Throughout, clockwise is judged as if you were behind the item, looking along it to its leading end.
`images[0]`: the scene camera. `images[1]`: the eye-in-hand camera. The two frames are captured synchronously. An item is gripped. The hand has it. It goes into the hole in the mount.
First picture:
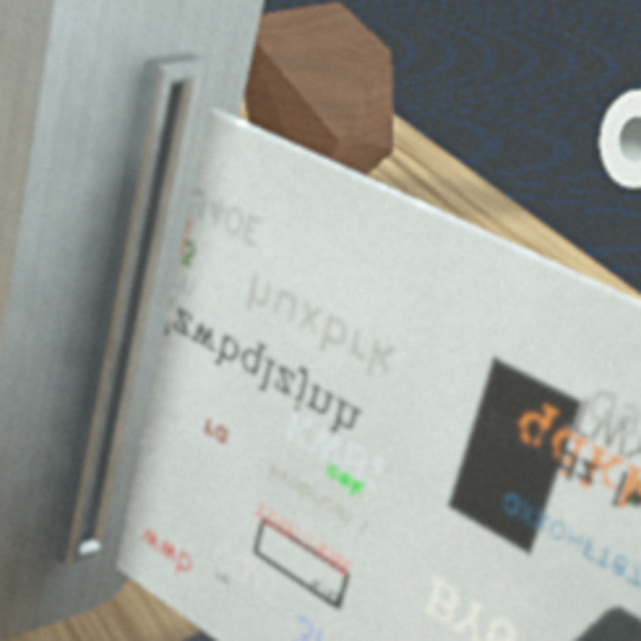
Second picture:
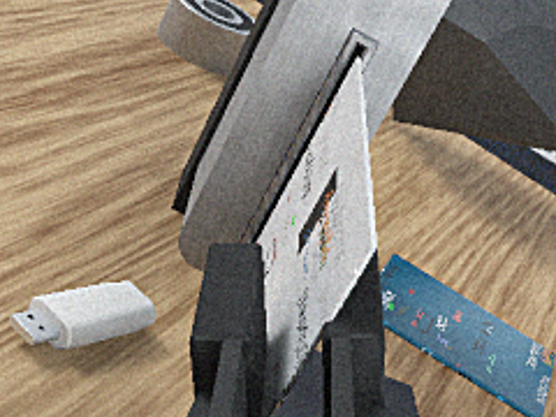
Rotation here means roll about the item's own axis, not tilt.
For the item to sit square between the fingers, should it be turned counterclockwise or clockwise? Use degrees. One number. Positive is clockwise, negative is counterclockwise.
-28

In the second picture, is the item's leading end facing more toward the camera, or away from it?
away

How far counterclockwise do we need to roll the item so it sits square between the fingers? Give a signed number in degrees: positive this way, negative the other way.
+28
